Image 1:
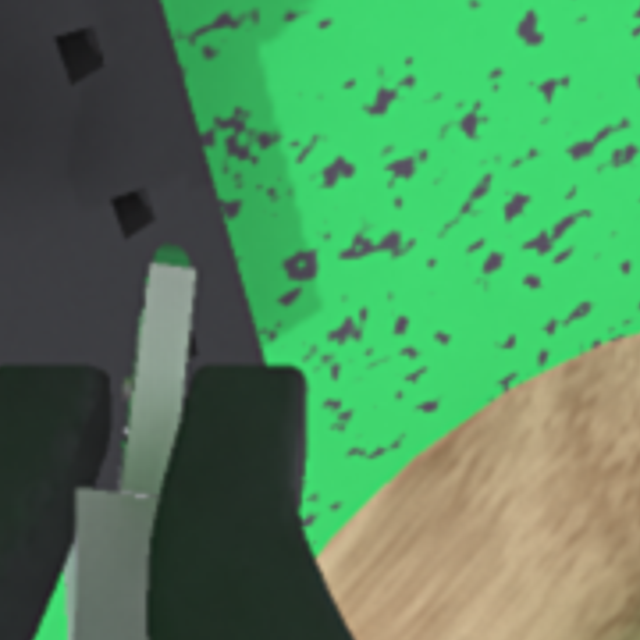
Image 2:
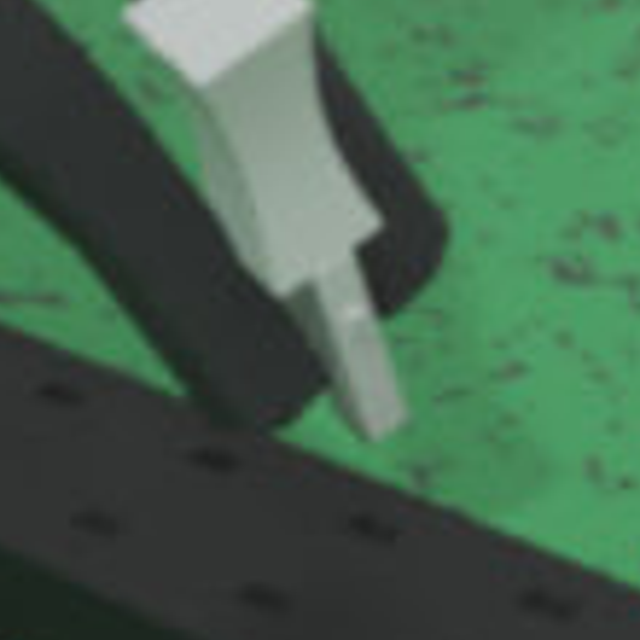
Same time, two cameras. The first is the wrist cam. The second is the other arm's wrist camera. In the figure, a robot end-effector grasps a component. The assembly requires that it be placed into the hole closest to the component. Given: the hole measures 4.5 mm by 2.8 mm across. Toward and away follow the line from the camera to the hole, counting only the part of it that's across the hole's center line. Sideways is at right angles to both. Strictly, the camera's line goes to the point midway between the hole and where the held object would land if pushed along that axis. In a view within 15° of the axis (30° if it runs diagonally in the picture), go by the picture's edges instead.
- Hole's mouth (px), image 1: [134, 211]
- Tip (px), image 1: [171, 253]
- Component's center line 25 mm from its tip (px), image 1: [136, 548]
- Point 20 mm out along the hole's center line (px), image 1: [249, 377]
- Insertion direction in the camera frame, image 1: [-0.49, -0.55, 0.67]
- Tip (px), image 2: [369, 436]
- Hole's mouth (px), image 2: [374, 529]
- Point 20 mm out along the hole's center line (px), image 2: [397, 285]
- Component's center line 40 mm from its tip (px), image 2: [234, 60]
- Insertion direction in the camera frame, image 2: [-0.02, 0.82, 0.57]
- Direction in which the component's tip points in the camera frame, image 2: [0.29, 0.50, 0.82]
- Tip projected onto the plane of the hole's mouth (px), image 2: [361, 521]
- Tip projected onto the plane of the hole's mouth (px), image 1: [132, 197]
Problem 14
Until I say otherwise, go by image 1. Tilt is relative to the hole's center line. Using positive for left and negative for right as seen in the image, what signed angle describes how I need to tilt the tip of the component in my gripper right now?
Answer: 29°
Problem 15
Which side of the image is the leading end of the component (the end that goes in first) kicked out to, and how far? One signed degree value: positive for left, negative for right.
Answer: -29°
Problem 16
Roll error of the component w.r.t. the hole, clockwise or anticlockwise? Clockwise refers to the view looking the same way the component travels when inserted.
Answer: Clockwise
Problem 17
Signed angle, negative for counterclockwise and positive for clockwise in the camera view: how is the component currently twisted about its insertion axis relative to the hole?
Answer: 20°
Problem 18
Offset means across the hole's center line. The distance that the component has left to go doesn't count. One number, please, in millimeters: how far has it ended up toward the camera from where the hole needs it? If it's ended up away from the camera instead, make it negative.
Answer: +1.3 mm
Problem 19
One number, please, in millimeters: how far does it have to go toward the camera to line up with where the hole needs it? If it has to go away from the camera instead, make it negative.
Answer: -1.3 mm
